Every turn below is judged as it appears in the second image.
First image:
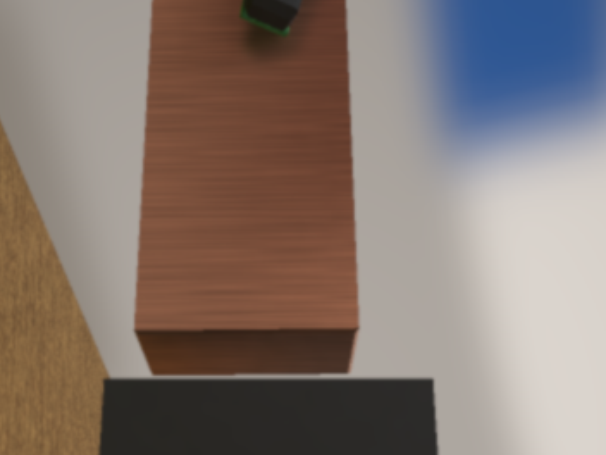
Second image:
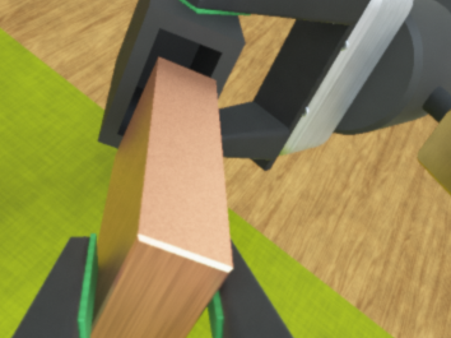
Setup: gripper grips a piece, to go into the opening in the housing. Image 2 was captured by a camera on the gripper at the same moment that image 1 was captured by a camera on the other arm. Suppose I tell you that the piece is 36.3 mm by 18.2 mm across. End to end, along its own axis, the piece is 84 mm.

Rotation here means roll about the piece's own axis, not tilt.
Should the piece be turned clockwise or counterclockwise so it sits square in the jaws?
counterclockwise
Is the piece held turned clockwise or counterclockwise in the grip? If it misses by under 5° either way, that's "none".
clockwise
